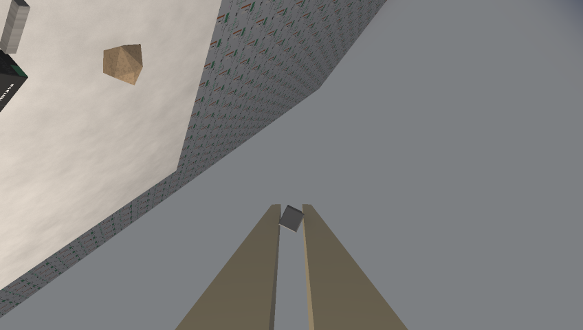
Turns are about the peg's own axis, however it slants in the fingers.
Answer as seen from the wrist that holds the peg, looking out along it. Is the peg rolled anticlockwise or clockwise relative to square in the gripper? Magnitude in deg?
clockwise, 26°
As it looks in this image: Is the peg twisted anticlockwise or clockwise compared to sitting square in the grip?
clockwise
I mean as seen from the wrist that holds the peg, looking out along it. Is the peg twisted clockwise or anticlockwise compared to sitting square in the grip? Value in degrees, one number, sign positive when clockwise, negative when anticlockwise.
26
